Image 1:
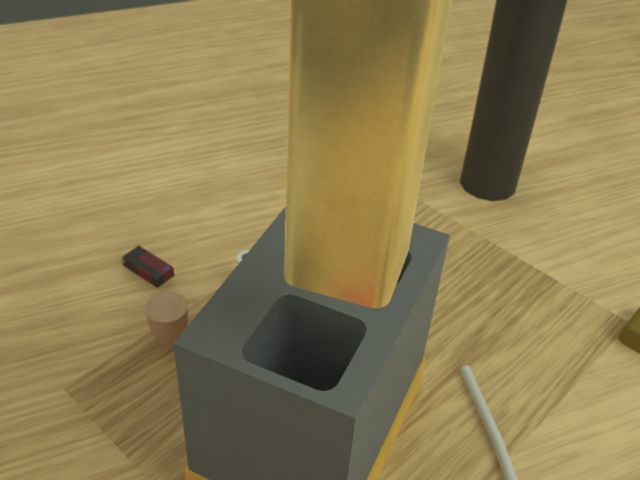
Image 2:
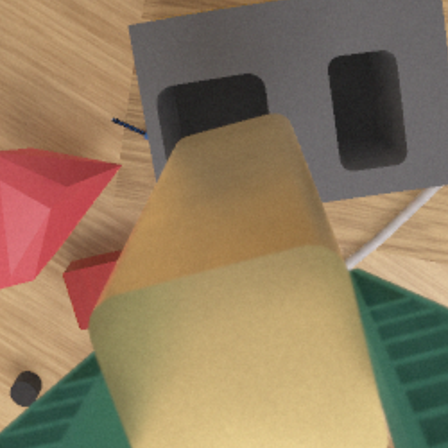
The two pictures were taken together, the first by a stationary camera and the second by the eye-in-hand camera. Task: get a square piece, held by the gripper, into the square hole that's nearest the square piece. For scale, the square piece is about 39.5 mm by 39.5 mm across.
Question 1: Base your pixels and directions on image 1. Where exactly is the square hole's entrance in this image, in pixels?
(305, 339)

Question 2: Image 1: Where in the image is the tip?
(348, 261)

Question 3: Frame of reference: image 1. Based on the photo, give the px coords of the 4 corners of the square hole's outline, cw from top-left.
(283, 290), (371, 323), (331, 396), (235, 357)

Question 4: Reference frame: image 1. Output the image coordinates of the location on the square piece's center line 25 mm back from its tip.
(353, 208)

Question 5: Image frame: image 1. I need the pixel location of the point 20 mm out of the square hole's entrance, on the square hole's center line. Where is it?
(307, 305)

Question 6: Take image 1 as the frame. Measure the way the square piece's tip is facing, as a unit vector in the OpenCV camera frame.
[-0.05, 0.75, 0.66]

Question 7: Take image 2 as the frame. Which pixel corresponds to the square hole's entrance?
(216, 133)

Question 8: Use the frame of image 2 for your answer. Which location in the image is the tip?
(244, 182)

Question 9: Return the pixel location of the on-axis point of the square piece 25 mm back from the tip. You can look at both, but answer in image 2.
(244, 200)

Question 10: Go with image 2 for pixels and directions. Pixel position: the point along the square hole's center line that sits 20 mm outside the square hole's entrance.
(214, 142)

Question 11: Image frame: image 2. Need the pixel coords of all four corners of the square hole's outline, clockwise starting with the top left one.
(153, 88), (263, 70), (279, 178), (172, 194)

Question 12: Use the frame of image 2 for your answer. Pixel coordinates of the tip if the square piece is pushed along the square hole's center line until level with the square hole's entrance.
(244, 159)

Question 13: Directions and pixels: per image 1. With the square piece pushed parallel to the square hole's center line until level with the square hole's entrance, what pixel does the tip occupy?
(340, 335)

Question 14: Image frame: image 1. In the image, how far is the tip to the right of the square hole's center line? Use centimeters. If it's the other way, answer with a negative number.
+1.39

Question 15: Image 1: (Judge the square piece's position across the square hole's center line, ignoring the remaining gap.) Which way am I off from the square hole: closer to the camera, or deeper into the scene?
Deeper into the scene.

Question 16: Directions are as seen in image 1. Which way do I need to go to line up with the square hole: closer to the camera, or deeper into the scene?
Closer to the camera.

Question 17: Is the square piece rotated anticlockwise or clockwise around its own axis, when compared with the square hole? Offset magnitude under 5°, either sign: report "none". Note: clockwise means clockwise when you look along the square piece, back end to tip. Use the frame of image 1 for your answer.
anticlockwise

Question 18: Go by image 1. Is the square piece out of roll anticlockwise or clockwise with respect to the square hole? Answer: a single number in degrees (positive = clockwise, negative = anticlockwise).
-6

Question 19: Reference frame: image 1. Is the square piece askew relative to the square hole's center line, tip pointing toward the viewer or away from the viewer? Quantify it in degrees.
0°

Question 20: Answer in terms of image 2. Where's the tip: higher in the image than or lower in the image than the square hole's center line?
lower

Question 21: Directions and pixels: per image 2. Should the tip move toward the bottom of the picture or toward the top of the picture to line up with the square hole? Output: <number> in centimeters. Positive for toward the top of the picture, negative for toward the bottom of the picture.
+1.01

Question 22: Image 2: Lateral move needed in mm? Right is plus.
-10.3 mm

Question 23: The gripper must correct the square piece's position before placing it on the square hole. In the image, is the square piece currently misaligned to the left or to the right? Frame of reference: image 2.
To the right
